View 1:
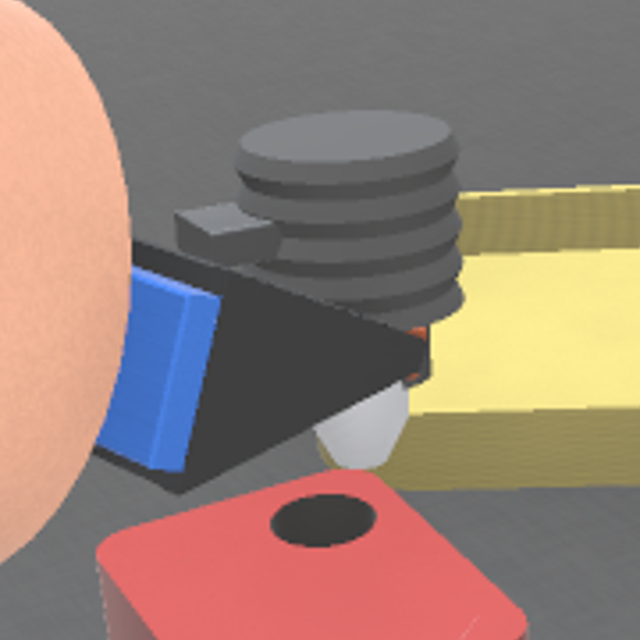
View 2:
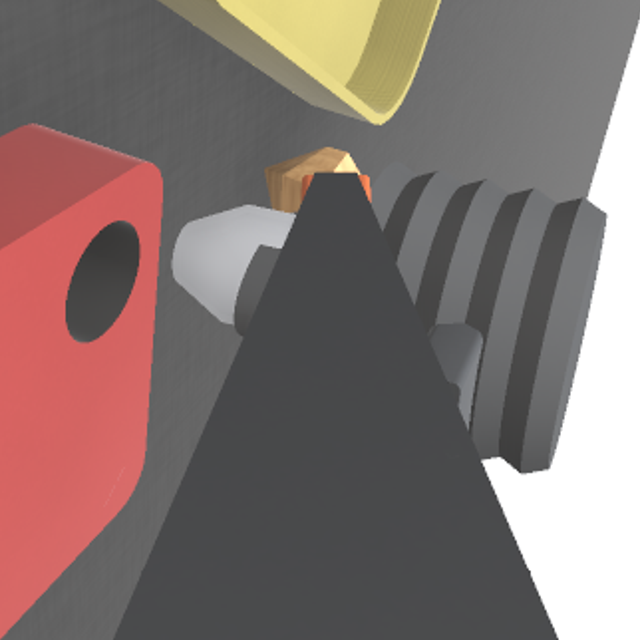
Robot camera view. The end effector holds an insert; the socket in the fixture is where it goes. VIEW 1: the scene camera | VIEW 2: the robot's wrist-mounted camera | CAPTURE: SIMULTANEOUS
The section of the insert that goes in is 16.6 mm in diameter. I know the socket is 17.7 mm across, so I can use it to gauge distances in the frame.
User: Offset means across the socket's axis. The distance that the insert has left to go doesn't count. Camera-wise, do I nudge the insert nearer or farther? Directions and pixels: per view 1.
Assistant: nearer

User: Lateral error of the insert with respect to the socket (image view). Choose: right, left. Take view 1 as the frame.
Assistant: Right

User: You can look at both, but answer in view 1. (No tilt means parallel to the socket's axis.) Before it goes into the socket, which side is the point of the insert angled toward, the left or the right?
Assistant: It's angled toward the left.

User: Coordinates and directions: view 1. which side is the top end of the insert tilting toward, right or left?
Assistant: right

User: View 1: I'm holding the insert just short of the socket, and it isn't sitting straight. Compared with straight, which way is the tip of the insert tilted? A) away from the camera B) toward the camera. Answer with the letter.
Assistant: B
